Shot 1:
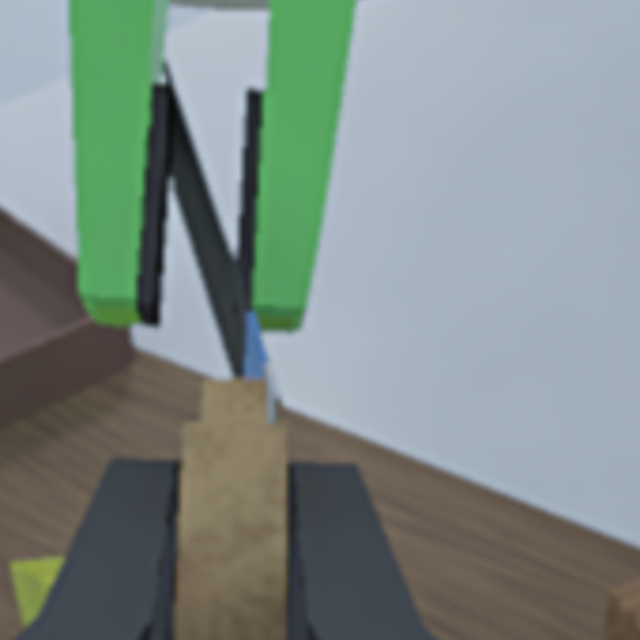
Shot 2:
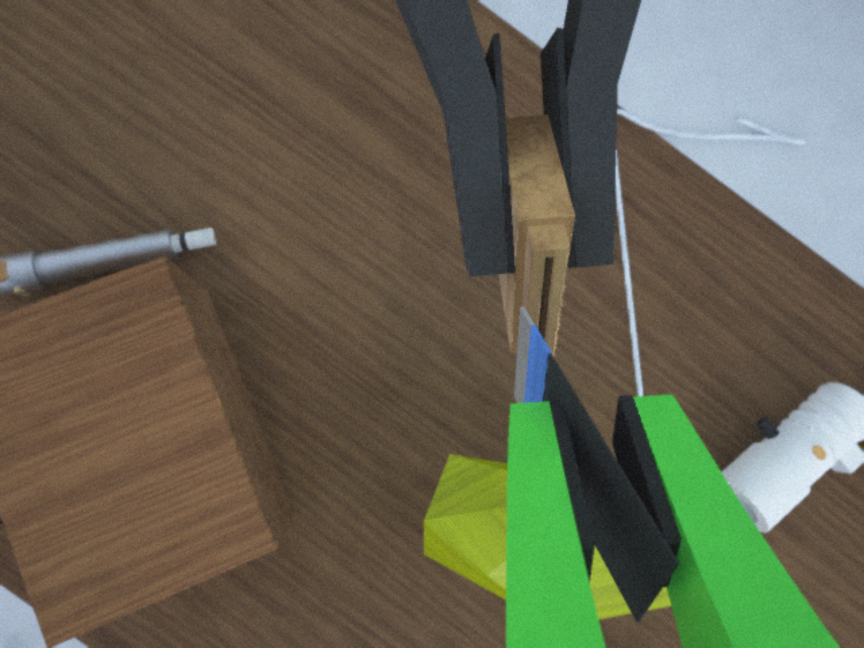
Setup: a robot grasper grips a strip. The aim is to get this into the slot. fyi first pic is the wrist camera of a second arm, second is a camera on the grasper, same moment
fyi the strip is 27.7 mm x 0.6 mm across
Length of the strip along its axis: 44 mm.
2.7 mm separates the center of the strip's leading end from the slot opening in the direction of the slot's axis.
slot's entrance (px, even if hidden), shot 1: (234, 443)
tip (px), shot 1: (273, 446)
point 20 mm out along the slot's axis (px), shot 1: (237, 275)
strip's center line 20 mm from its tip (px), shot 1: (223, 294)
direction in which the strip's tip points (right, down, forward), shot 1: [0.28, 0.87, -0.40]
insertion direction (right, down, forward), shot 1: [-0.02, 0.91, -0.42]
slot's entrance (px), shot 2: (543, 314)
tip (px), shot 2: (518, 355)
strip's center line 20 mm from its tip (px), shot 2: (572, 450)
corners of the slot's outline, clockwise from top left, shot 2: (545, 258), (554, 258), (541, 361), (535, 361)
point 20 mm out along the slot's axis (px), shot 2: (564, 417)
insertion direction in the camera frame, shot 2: [-0.06, -0.79, 0.61]
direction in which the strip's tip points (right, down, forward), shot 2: [-0.35, -0.73, 0.59]
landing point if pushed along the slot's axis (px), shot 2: (516, 343)
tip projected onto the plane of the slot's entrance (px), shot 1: (273, 469)
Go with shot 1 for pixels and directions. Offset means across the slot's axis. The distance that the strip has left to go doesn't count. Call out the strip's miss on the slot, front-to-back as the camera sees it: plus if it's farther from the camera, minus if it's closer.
+7.9 mm
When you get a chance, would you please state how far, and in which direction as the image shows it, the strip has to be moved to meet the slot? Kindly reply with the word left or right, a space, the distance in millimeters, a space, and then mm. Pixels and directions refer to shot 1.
left 4.2 mm
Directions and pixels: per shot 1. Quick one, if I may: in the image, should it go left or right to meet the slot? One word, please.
left
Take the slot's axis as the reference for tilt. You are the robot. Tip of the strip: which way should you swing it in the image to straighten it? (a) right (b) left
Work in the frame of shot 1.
b
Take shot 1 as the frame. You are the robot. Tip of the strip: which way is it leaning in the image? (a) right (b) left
a
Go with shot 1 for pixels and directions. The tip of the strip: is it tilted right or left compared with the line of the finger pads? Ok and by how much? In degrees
19.4° right
